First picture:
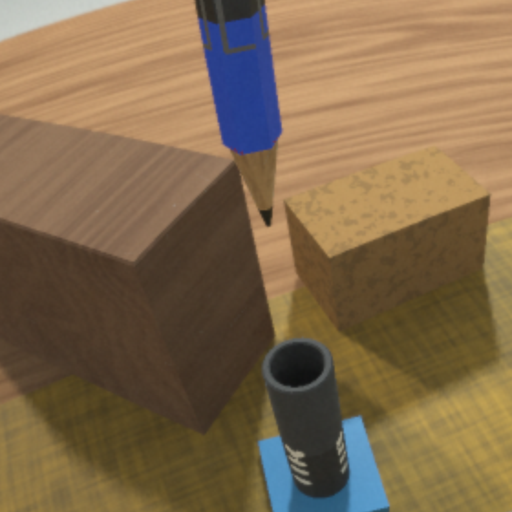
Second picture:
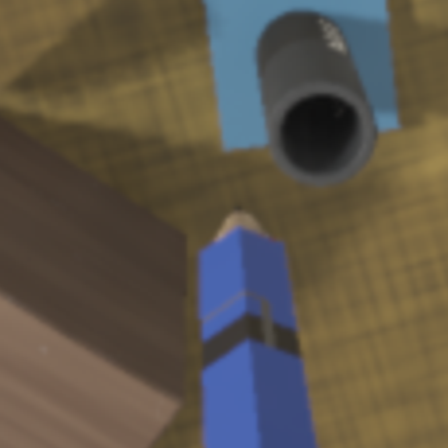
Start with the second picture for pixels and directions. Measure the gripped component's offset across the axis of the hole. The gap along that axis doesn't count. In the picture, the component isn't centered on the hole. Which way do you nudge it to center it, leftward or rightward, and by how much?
Rightward, 11.4 mm
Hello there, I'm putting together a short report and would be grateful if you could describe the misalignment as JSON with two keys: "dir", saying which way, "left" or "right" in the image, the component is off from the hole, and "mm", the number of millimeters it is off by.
{"dir": "left", "mm": 11.4}
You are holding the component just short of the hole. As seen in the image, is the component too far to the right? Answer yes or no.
No
